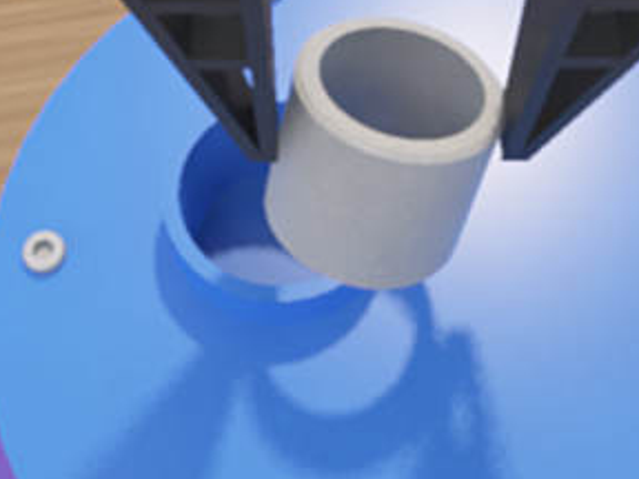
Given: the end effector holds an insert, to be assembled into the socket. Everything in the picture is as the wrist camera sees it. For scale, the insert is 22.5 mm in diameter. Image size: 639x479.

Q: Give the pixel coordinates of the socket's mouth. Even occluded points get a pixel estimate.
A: [278, 189]

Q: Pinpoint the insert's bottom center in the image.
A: [362, 211]

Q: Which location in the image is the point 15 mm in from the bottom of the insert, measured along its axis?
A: [391, 116]

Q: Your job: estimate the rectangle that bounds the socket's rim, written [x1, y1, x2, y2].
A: [177, 100, 379, 285]

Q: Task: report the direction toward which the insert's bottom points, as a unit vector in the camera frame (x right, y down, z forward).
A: [-0.15, 0.73, 0.67]

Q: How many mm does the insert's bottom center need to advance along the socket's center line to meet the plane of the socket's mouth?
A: 6.6 mm

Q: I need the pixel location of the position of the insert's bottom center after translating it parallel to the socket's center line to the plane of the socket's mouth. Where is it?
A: [360, 233]

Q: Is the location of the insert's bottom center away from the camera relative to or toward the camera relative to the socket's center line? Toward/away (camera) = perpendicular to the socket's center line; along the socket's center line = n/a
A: toward

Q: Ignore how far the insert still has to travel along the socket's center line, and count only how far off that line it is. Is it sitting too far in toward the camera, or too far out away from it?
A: Too far in toward the camera

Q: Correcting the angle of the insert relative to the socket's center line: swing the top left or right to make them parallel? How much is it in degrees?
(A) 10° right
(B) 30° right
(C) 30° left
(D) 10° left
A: D

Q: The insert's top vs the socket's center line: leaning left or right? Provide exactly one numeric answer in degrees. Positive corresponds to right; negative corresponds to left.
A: +10

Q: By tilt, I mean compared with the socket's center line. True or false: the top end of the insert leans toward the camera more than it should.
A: False

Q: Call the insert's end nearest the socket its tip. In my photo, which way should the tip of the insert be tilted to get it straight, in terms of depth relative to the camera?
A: Away from the camera

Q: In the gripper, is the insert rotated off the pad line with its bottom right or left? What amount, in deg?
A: left, 11°
